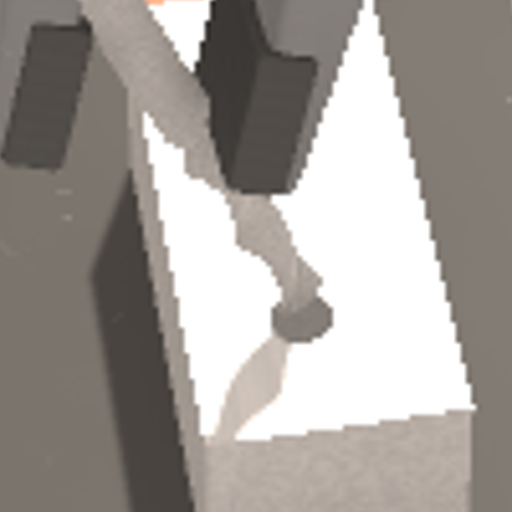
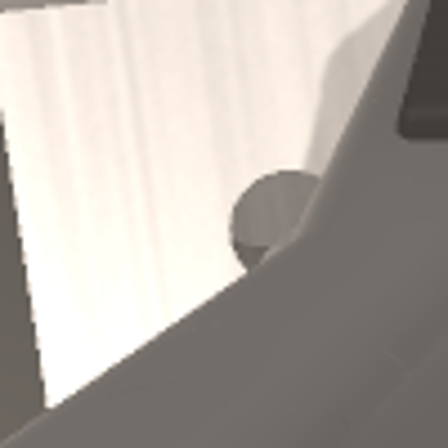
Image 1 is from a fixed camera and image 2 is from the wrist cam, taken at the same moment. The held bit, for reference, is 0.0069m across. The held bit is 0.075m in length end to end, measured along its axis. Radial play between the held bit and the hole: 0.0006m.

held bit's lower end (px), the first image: [301, 294]
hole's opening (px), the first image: [301, 317]
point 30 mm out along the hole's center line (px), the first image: [300, 153]
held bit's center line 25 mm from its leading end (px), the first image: [234, 193]
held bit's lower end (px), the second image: [294, 256]
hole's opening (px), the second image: [290, 229]
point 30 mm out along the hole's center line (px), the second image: [345, 305]
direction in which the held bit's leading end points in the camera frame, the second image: [-0.56, -0.03, 0.83]
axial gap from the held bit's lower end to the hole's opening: 2.4 mm
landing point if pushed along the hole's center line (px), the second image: [290, 251]
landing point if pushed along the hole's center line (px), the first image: [301, 307]
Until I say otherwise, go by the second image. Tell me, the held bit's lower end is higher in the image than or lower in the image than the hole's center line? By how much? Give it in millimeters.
1.5 mm lower
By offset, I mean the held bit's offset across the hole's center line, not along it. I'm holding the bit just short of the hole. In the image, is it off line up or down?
down
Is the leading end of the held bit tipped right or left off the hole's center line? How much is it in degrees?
Unclear from this view: probably between 23° left and 10° right. A closer look or another angle would help.
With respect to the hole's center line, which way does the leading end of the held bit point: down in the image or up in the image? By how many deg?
Can't tell exactly from this view: somewhere between 16° up and 18° down. A closer look or another angle would help.
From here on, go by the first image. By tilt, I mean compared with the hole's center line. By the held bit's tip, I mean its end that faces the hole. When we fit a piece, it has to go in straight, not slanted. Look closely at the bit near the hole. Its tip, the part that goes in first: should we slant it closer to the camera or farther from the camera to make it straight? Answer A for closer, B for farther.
A
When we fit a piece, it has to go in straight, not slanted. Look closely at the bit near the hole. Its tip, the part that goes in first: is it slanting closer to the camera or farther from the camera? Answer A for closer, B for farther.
B
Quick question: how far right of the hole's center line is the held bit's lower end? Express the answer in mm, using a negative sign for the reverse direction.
-0.1
